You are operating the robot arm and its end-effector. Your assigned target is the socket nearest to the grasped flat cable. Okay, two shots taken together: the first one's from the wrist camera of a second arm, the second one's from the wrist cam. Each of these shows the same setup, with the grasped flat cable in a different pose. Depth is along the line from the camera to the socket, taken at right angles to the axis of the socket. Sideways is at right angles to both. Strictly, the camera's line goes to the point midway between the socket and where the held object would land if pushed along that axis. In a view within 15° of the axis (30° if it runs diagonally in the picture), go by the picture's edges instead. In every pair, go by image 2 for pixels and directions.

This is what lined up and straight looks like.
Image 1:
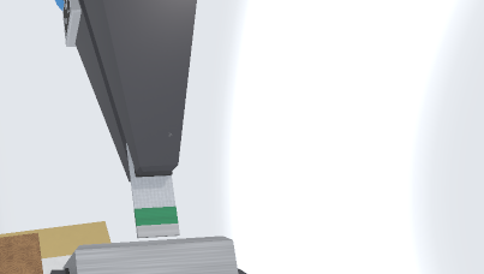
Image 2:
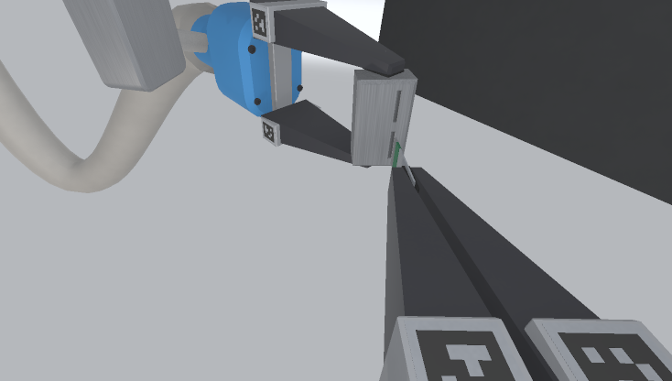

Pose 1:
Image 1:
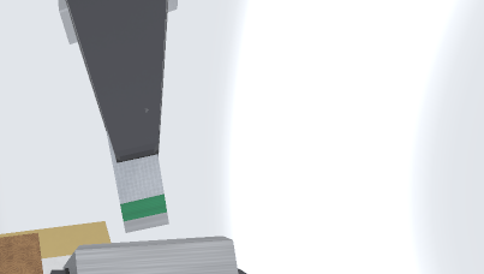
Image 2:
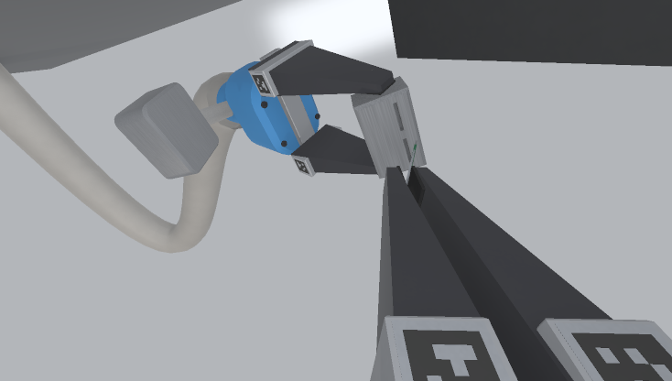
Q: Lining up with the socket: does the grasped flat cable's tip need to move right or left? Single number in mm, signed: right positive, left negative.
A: -2

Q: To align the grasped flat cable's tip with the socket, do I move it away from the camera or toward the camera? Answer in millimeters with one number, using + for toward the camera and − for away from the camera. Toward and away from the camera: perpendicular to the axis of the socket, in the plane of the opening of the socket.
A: -3

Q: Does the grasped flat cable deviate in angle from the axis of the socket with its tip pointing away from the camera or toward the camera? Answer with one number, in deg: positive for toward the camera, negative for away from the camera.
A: -13

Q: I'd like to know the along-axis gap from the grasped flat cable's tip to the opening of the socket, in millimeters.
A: 8

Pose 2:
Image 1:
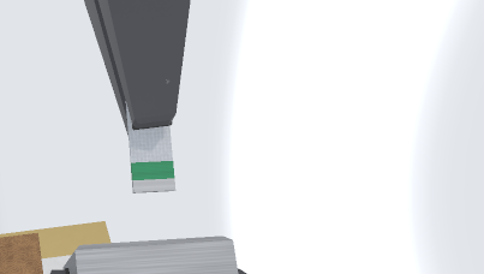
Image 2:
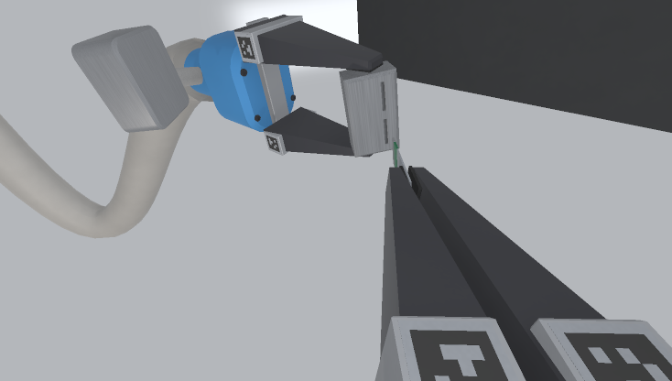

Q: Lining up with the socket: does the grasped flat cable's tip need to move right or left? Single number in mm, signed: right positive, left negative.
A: 2

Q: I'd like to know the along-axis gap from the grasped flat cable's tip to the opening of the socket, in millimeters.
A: 20

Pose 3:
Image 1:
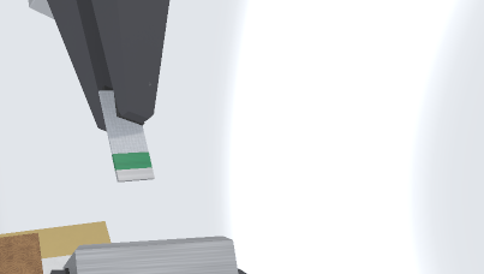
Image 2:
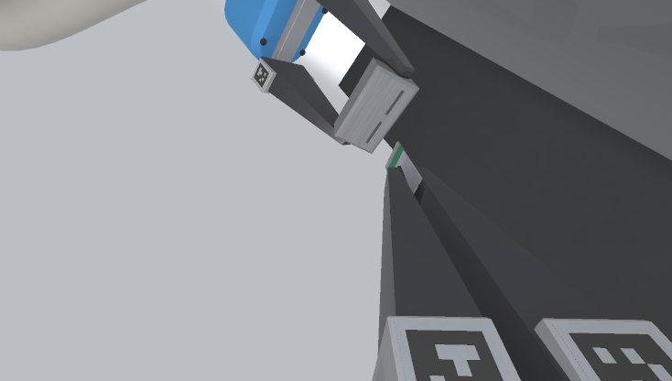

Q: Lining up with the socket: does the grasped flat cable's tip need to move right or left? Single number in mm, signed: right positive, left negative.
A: -5

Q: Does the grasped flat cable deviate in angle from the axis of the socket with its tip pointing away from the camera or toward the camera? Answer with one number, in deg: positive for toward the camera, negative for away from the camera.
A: -5

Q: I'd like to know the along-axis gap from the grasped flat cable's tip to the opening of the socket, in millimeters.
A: 27

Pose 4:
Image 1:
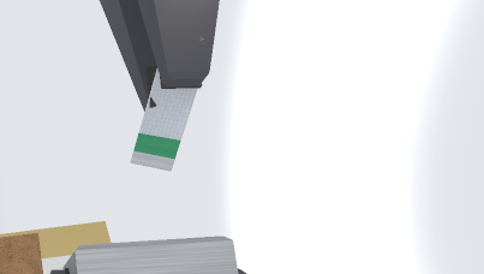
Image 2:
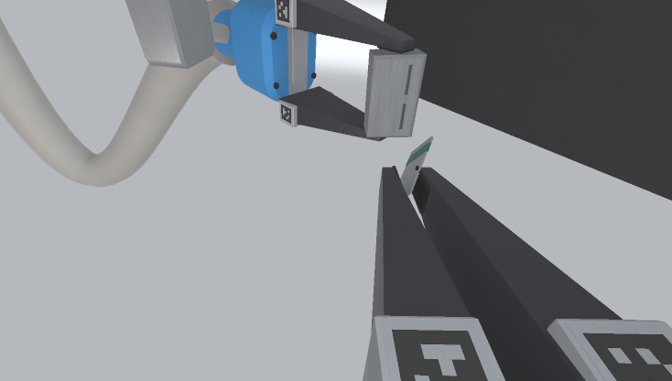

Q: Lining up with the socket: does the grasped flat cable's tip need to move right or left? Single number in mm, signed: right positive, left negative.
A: -1

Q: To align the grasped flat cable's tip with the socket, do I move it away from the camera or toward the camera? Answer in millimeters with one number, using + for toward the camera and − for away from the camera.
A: 2

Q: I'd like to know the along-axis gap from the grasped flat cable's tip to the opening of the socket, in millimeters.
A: 31
